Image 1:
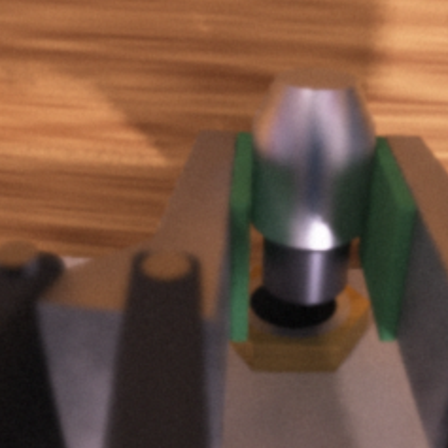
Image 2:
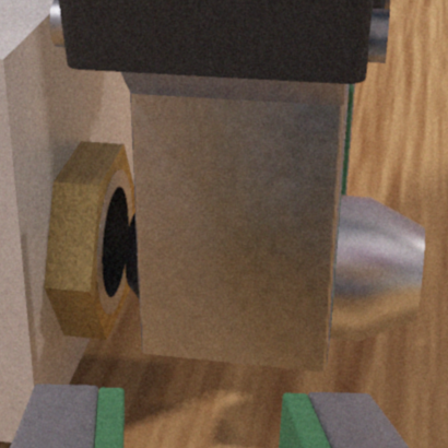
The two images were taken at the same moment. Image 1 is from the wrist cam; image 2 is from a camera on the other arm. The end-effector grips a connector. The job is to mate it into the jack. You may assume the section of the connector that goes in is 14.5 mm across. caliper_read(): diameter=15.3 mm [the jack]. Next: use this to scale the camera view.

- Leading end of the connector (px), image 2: (133, 249)
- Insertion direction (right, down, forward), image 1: [-0.04, 0.96, 0.26]
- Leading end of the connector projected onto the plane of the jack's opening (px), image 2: (112, 247)
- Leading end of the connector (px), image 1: (303, 289)
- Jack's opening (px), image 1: (293, 302)
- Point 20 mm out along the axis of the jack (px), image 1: (299, 201)
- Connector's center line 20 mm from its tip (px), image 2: (282, 262)
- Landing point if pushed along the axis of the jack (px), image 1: (302, 302)
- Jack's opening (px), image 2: (115, 242)
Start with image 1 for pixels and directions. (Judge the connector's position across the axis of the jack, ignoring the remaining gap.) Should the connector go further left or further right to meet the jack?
left
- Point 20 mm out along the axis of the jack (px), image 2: (261, 254)
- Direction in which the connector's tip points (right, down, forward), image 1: [-0.04, 0.96, 0.26]
